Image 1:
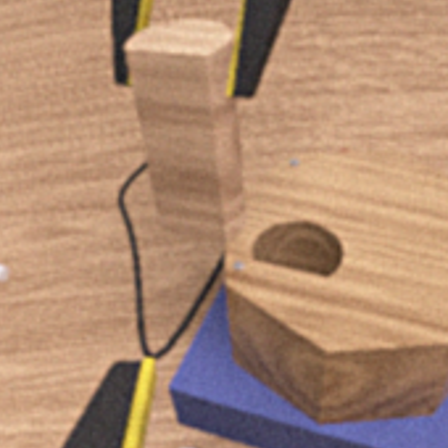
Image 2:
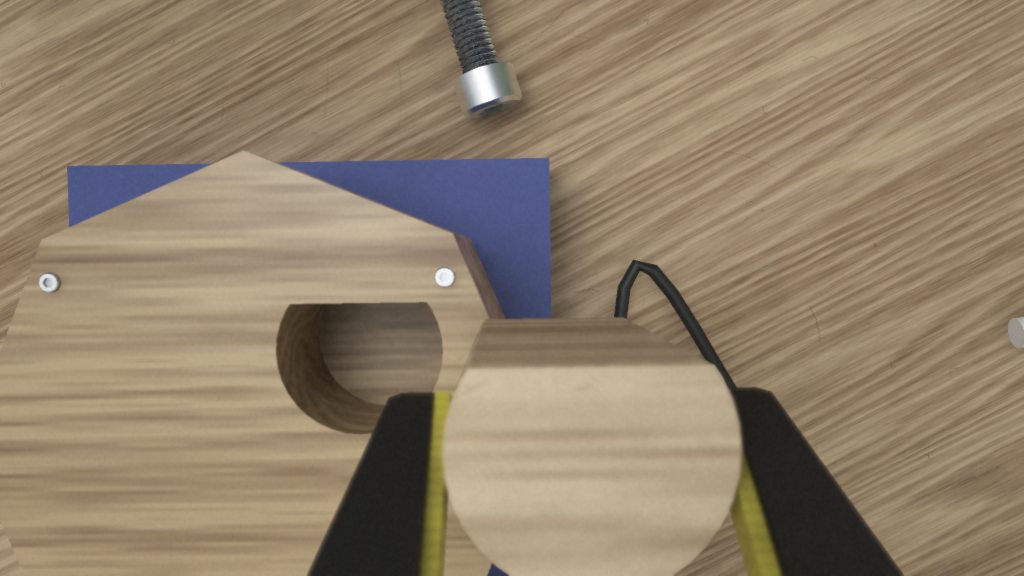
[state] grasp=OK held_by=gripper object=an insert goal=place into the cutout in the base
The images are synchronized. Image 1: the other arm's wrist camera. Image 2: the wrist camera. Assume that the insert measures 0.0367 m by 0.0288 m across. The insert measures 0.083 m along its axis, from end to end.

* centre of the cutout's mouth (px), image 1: x=297, y=251
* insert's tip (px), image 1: x=203, y=221
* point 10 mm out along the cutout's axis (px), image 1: x=298, y=232
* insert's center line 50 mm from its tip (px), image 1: x=188, y=119
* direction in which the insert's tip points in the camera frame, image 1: [0.02, 0.68, 0.73]
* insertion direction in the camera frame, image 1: [-0.01, 0.67, 0.74]
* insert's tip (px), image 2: x=554, y=366
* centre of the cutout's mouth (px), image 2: x=359, y=351
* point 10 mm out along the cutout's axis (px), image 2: x=349, y=356
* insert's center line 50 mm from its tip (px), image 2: x=572, y=405
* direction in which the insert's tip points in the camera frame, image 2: [-0.01, -0.04, 1.00]
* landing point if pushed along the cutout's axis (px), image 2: x=554, y=365
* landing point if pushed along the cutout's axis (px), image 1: x=203, y=222
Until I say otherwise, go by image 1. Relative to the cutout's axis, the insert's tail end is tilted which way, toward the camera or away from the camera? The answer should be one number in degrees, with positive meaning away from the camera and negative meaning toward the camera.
1
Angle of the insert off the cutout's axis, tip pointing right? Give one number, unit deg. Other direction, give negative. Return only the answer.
2
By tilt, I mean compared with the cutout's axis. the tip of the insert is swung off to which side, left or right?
right
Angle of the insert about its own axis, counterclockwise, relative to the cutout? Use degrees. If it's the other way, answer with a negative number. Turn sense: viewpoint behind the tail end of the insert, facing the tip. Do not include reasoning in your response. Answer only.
0
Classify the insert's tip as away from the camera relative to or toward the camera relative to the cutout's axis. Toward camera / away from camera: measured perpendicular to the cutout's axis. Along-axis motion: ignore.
away
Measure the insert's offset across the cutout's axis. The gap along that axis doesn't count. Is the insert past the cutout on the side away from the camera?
Yes
